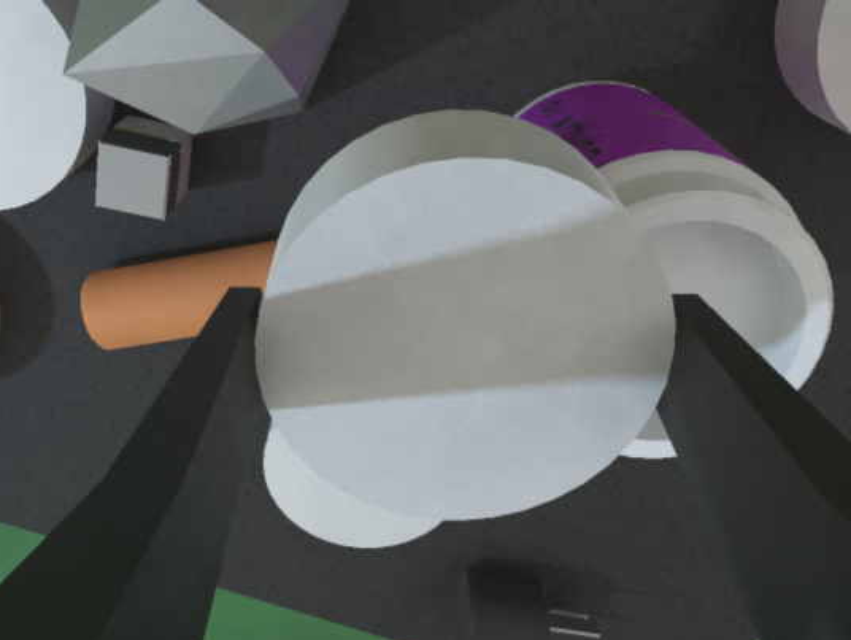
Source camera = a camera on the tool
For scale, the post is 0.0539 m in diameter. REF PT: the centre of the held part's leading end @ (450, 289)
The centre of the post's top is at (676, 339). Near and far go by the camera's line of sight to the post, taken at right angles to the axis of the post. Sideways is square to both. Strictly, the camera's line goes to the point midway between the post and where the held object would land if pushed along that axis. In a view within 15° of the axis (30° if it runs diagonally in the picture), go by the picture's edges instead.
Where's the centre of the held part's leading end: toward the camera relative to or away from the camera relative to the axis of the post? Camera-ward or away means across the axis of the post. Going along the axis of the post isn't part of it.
toward
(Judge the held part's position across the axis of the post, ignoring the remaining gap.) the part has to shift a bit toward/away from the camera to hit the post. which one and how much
away, 29.2 mm
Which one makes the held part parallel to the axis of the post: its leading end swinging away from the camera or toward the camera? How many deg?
away, 2°
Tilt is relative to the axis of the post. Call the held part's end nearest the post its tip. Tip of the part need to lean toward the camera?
No
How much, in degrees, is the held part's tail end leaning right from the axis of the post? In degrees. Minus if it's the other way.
0
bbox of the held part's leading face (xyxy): [274, 110, 630, 433]
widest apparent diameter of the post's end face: 308 px
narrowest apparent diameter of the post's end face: 246 px
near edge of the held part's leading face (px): (373, 129)
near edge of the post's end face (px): (633, 213)
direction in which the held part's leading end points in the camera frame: [0.03, -0.52, 0.85]
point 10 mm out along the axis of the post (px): (693, 366)
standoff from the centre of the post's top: 7.3 mm
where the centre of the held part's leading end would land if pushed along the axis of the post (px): (447, 272)
